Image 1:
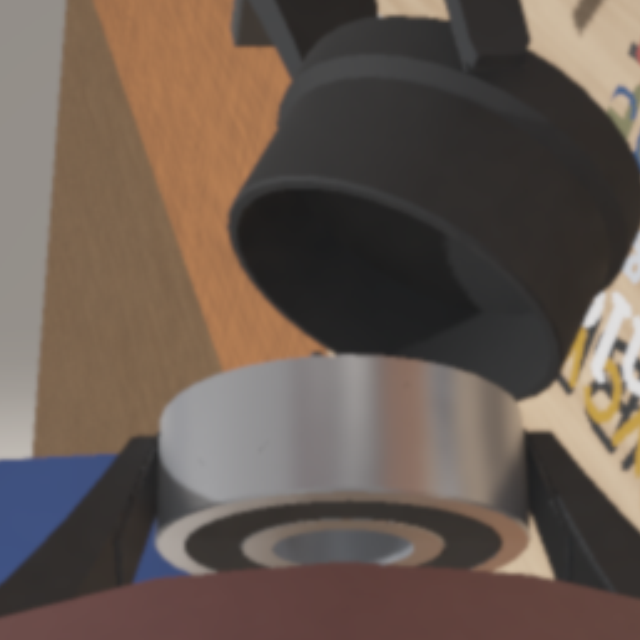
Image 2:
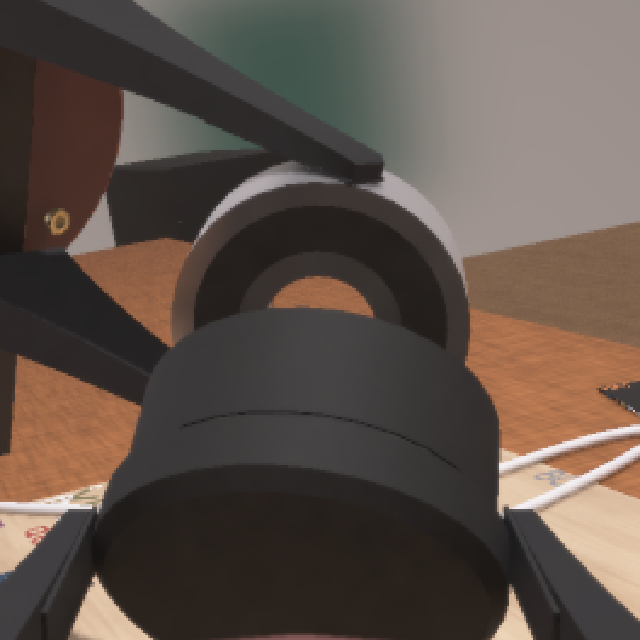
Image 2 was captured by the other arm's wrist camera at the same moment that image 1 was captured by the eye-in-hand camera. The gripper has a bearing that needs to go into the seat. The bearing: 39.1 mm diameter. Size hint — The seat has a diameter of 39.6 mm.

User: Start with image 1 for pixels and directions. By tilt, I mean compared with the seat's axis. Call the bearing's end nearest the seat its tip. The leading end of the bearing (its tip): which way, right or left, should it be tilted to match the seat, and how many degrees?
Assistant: Right, 26°
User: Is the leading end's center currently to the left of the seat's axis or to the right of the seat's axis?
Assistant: right
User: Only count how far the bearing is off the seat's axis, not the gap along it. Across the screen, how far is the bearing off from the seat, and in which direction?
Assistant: 2.1 mm to the right
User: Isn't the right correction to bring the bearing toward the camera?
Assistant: No
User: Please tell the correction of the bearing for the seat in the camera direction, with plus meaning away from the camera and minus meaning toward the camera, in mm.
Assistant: +2.4 mm
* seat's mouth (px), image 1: (388, 302)
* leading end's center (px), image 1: (341, 430)
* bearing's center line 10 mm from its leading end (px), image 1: (342, 518)
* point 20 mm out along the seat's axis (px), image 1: (311, 446)
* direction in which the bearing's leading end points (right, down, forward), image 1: [0.00, -0.93, 0.38]
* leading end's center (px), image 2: (319, 331)
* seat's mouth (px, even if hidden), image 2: (321, 428)
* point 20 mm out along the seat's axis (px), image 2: (338, 307)
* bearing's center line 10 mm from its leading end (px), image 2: (324, 305)
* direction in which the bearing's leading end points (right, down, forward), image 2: [-0.08, 0.46, -0.89]
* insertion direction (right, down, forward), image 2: [-0.13, 0.80, -0.58]
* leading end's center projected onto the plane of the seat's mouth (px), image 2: (302, 438)
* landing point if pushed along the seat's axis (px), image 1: (408, 303)
